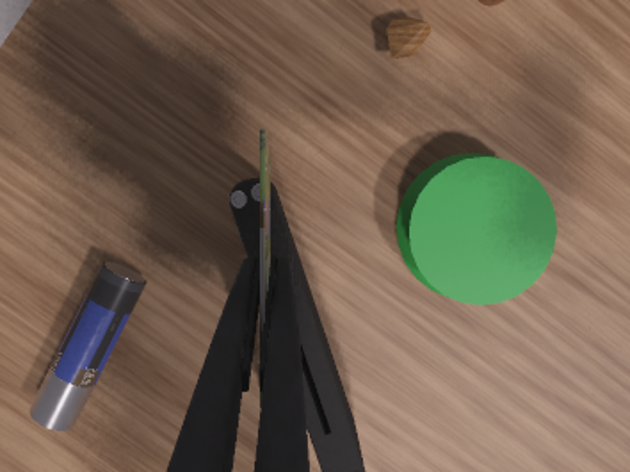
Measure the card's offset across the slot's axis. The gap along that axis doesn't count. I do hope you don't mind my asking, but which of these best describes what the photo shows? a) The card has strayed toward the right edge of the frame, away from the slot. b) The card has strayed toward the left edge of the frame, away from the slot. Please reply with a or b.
b

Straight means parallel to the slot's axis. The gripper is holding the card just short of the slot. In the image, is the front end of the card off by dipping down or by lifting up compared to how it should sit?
down

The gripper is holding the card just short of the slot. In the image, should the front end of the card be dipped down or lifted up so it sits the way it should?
up

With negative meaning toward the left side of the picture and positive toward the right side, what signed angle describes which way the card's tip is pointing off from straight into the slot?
-2°

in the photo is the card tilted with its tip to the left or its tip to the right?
left

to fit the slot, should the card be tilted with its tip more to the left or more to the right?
right

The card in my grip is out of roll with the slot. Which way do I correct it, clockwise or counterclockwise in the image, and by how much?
Counterclockwise, by 19°.

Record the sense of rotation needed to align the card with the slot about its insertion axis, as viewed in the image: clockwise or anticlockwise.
anticlockwise

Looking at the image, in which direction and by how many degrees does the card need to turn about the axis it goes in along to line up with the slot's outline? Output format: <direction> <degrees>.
counterclockwise 19

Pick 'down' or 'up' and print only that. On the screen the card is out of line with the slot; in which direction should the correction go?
down

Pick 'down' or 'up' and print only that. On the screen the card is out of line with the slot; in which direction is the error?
up

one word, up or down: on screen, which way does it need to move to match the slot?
down
